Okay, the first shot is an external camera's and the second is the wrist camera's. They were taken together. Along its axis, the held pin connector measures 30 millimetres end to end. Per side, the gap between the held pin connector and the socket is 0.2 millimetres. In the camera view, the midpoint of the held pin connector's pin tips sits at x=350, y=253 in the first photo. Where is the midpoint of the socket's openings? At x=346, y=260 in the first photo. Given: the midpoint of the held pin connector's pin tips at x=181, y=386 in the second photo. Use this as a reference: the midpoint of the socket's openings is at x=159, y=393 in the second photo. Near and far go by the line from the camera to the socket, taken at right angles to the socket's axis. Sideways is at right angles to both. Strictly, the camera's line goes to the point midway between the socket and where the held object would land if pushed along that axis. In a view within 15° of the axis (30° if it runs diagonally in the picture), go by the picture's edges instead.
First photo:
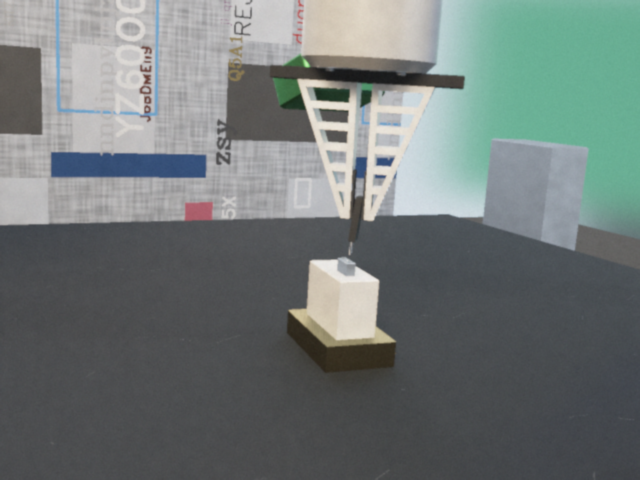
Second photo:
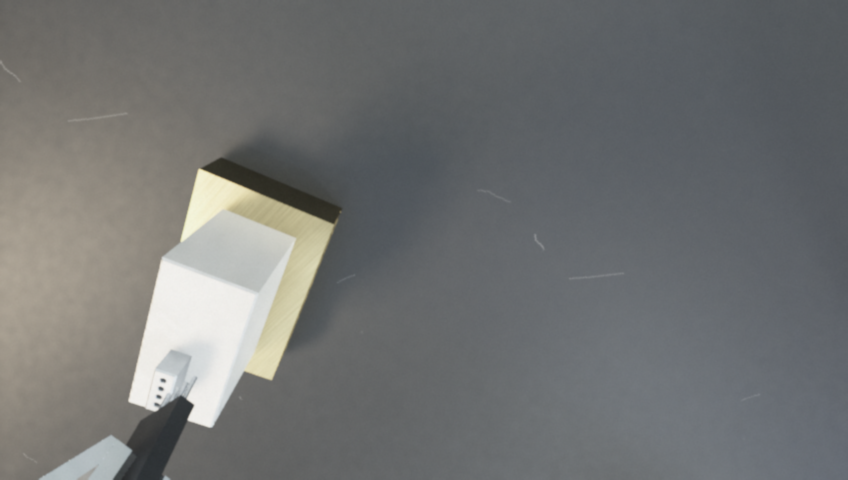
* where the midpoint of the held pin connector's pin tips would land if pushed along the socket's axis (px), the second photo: x=186, y=379
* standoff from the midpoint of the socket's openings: 2 mm
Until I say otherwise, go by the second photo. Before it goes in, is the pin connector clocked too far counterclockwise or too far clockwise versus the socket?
clockwise
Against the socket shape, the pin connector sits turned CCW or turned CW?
CW
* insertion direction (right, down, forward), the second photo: [0.01, -0.42, 0.91]
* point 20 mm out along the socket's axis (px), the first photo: x=349, y=221
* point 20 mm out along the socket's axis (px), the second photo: x=97, y=474
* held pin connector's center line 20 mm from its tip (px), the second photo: x=135, y=473
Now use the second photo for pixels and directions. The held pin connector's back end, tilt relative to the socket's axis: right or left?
right
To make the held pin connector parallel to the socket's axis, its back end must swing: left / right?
left
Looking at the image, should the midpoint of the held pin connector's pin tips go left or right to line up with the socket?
left
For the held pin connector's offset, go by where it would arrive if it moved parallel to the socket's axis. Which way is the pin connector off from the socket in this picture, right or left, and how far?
Right, 3 mm
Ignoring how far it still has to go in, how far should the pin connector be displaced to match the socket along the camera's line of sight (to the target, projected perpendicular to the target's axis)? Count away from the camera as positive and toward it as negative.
+7 mm
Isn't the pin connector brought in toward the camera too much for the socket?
Yes
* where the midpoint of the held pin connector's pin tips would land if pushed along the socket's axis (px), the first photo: x=350, y=257
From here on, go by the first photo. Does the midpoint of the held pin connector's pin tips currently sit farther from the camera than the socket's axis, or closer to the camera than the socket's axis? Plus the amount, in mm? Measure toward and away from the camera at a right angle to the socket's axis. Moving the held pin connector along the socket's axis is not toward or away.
farther, 8 mm
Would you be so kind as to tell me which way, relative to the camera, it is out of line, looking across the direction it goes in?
Away from the camera
